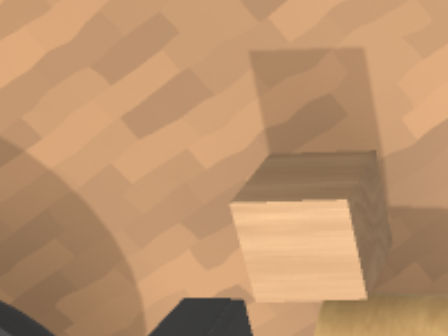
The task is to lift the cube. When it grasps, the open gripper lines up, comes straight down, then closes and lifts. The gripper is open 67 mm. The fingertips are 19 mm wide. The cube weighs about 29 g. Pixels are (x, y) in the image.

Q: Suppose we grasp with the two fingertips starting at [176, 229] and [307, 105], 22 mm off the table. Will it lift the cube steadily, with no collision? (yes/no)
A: no
